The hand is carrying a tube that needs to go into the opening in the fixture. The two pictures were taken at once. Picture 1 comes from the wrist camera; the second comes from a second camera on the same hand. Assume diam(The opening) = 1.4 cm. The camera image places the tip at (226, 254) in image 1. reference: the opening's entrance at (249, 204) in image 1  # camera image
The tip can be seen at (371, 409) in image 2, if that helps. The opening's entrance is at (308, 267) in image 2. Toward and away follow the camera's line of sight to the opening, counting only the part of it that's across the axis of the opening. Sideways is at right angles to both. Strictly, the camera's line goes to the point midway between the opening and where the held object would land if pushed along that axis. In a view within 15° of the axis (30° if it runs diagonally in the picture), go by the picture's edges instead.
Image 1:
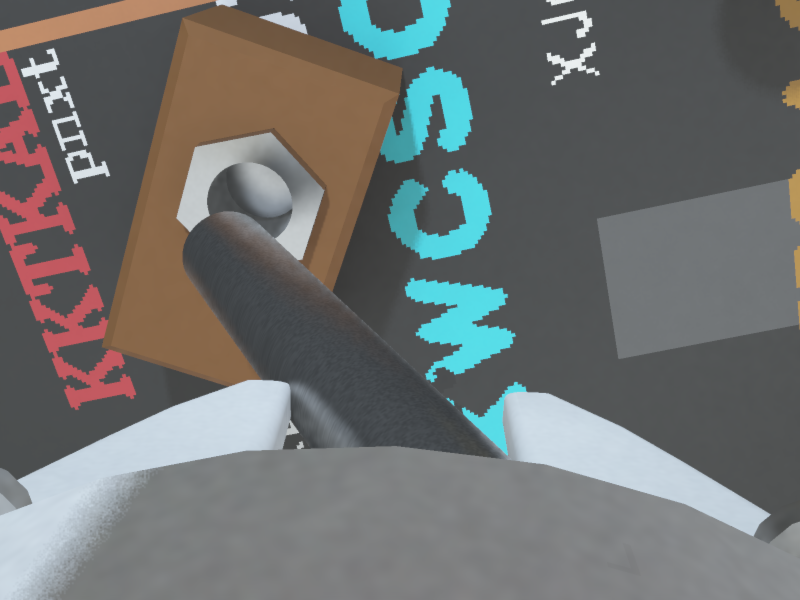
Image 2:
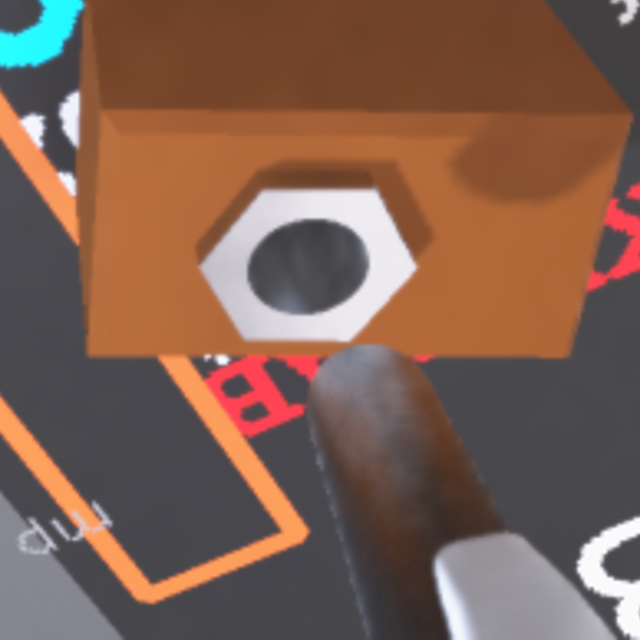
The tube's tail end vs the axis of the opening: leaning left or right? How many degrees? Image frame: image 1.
right, 22 deg

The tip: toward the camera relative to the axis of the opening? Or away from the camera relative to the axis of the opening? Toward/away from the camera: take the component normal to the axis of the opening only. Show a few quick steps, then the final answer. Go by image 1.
Image 1: tip at (226, 254), opening at (249, 204)
Image 2: tip at (371, 409), opening at (308, 267)
Let g be the gap along the axis, d the offset away from image 1's camera, and s the offset to the right in image 1
s ≈ 0.9 mm
In image 1 it looks 7.8 mm out along the axis: 0.32 g + 0.95 d - 0.01 s = 7.8
In image 2 it looks 14.1 mm out along the axis: 0.69 g + 0.41 d - 0.59 s = 14.1
Solving: g = 20.4 mm, d = 1.3 mm
Answer: away

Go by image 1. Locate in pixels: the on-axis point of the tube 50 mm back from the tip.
(362, 408)

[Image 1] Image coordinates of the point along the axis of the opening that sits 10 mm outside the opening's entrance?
(238, 222)

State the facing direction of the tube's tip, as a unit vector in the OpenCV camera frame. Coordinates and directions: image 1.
[-0.42, -0.35, 0.84]

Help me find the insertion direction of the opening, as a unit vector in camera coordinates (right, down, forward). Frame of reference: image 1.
[0.02, -0.37, 0.93]

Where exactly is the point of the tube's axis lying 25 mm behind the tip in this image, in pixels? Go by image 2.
(425, 543)

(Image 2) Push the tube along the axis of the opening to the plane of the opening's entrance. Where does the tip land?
(323, 264)

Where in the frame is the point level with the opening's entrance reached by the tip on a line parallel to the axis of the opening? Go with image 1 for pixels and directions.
(250, 214)
